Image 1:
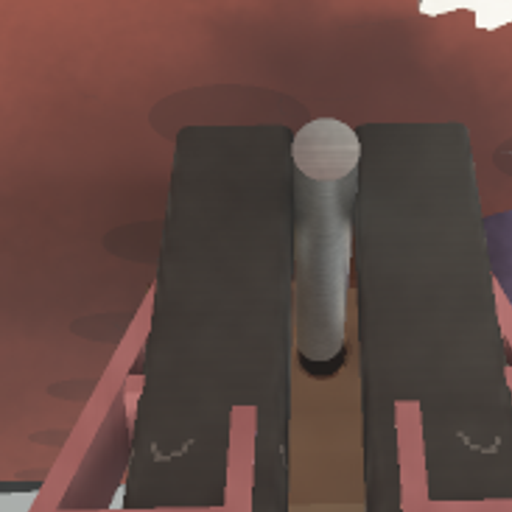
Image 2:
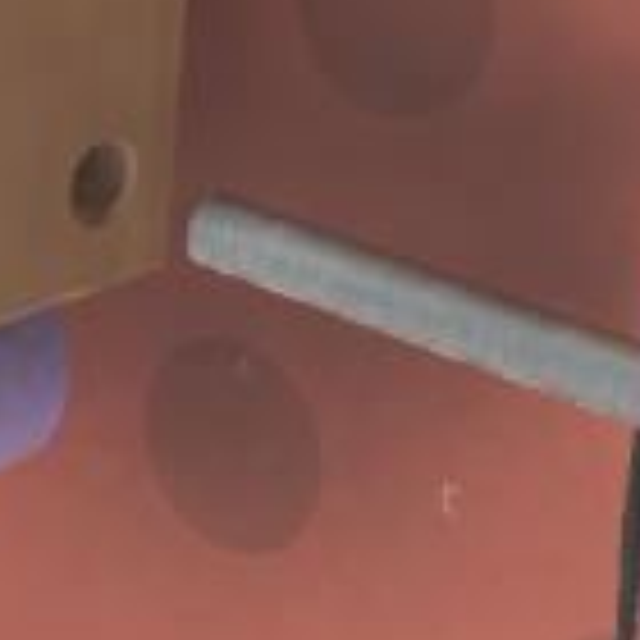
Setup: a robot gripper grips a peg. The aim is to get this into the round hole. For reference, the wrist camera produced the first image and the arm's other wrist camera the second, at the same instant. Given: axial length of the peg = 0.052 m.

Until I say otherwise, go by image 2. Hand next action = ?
Shift the peg 0.6 mm toward the top of the picture and 1.7 mm away from the viewer. Then slide it straight in.
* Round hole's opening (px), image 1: [321, 350]
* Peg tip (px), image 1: [319, 337]
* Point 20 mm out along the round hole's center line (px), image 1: [320, 298]
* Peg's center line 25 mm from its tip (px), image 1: [322, 263]
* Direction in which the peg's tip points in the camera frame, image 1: [-0.04, 0.52, 0.85]
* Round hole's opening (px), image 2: [104, 182]
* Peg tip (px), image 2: [212, 228]
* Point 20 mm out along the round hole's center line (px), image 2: [320, 256]
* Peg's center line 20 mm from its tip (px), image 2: [444, 312]
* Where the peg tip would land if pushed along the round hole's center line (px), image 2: [87, 185]
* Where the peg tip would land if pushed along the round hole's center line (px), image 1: [320, 365]
